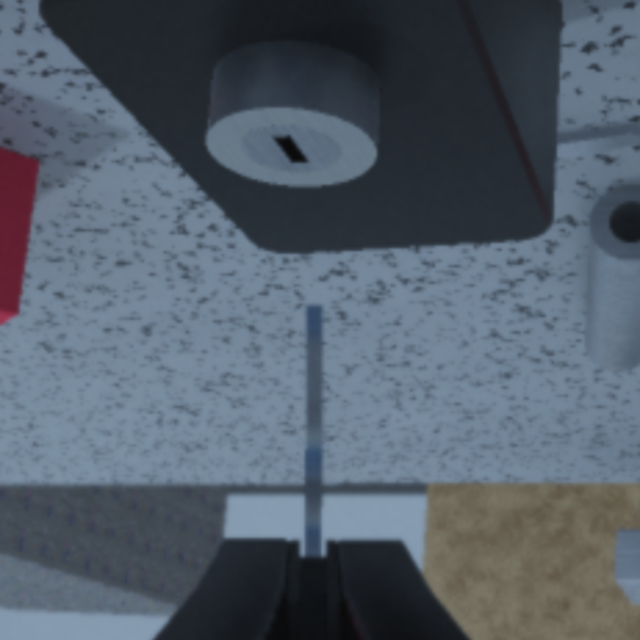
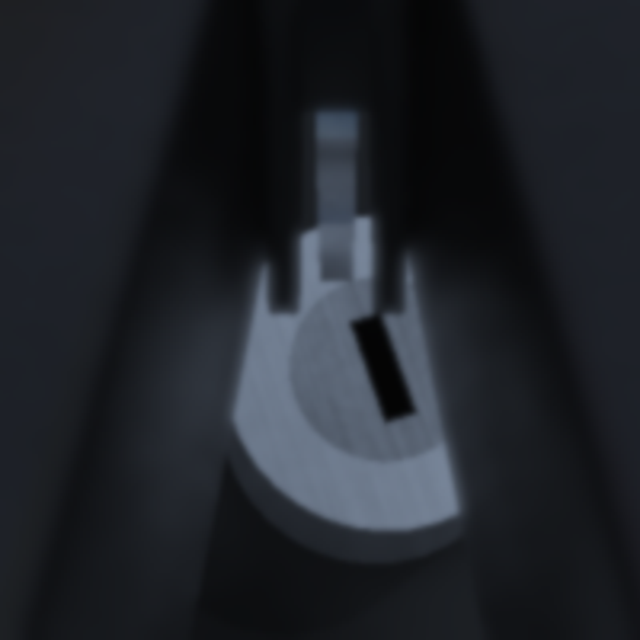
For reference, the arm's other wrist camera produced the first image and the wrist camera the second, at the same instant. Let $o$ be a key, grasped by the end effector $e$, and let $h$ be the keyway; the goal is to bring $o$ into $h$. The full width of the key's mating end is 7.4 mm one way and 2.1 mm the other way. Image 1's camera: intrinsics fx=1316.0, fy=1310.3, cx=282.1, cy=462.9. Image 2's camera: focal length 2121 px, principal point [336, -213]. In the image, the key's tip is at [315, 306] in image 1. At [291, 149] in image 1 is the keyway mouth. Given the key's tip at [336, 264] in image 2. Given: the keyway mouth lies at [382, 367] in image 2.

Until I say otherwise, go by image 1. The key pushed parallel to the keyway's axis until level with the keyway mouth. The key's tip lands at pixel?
[328, 149]
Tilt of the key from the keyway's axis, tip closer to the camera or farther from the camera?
Closer
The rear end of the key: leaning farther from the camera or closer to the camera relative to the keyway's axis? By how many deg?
Farther, 3.9°
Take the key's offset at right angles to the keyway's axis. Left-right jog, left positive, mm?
4.9 mm
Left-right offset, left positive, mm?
-4.9 mm
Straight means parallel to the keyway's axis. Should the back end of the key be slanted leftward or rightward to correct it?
It should be slanted leftward.
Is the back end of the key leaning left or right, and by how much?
Right, 4.3°
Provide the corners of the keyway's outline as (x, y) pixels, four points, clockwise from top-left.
[272, 136], [290, 135], [309, 161], [292, 163]
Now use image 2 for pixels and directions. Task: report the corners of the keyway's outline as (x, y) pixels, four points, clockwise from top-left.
[348, 321], [381, 311], [417, 413], [384, 424]
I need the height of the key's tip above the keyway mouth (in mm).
22.0 mm
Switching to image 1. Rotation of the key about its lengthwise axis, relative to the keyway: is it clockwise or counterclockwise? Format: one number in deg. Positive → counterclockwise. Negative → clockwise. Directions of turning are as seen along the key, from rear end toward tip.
-19.1
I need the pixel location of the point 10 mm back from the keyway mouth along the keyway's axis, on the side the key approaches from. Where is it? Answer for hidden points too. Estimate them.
[284, 219]
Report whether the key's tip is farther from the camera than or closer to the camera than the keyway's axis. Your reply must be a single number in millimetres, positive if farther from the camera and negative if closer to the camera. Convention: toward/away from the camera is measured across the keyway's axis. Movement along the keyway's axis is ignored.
-0.9
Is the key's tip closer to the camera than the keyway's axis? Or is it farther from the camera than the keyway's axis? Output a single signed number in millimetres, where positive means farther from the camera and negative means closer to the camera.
-0.9
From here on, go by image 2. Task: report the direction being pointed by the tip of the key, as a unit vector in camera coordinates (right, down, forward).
[0.00, 0.61, 0.80]
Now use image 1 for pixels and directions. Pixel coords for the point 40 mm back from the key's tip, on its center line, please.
[312, 619]
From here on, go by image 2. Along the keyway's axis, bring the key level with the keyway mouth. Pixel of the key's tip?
[313, 375]
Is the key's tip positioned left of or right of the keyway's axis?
Left
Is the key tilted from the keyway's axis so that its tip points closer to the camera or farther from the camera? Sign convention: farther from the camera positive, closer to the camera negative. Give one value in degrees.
-3.0
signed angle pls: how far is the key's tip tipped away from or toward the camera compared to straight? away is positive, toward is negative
-3.0°
